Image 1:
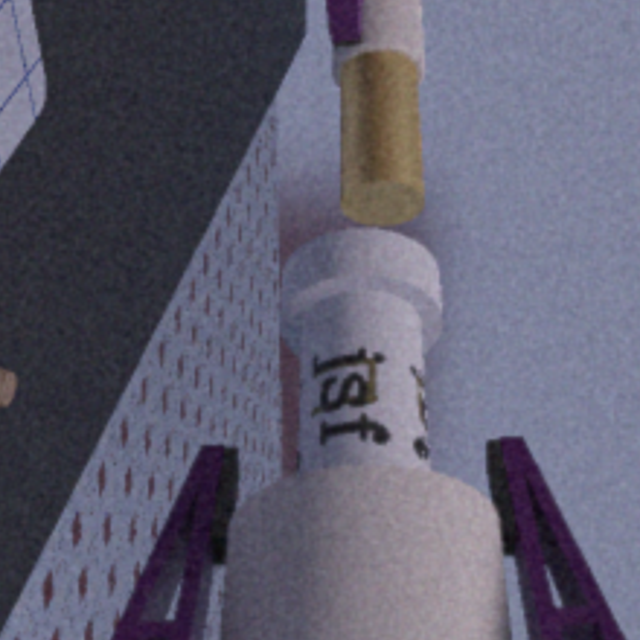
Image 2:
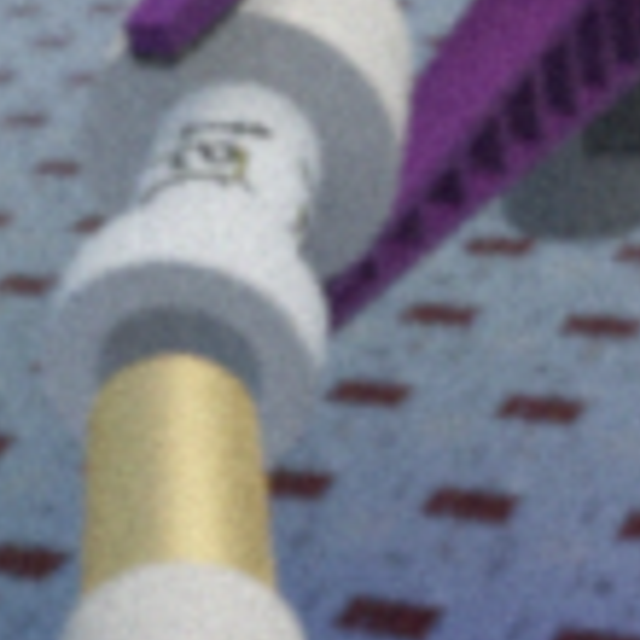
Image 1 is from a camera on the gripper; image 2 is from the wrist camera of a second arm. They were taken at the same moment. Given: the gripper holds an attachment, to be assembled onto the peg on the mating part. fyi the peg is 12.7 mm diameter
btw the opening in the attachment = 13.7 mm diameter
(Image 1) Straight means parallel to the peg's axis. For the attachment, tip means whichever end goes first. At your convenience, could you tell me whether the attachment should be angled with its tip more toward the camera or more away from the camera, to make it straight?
Toward
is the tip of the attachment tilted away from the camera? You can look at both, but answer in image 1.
yes
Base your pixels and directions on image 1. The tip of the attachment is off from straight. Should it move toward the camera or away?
toward
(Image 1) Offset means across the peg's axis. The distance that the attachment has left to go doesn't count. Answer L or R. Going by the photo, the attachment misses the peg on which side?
L
